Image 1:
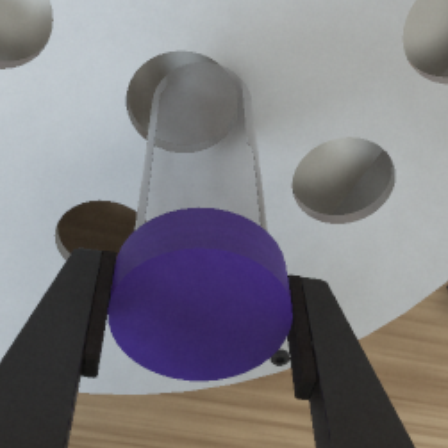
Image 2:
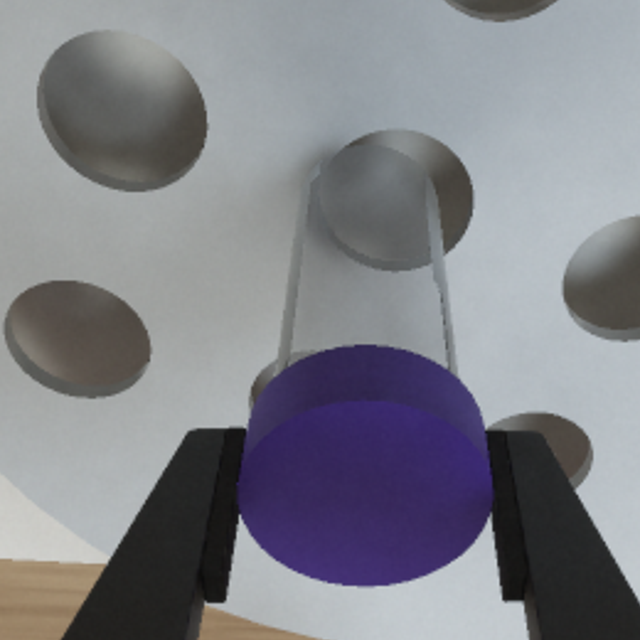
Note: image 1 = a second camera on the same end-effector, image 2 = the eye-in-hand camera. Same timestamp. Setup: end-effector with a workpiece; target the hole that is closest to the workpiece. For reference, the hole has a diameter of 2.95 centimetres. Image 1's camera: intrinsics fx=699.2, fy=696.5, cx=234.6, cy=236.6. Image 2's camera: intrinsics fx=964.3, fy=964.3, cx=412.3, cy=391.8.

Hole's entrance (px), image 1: [182, 104]
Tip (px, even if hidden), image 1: [202, 107]
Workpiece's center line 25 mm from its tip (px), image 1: [202, 157]
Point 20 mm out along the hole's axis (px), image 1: [180, 142]
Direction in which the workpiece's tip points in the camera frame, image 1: [-0.03, -0.61, 0.79]
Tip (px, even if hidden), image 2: [368, 208]
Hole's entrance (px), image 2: [396, 203]
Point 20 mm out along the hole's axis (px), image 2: [398, 256]
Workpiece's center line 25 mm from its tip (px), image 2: [368, 276]
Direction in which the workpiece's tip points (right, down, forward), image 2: [-0.03, -0.61, 0.79]
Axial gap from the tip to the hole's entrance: 1.1 mm
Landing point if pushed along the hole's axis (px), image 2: [368, 205]
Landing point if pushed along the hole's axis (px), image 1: [202, 105]
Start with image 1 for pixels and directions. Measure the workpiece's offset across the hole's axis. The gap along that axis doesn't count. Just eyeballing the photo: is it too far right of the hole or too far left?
It's too far right.
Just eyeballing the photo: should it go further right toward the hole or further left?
It should go further left.
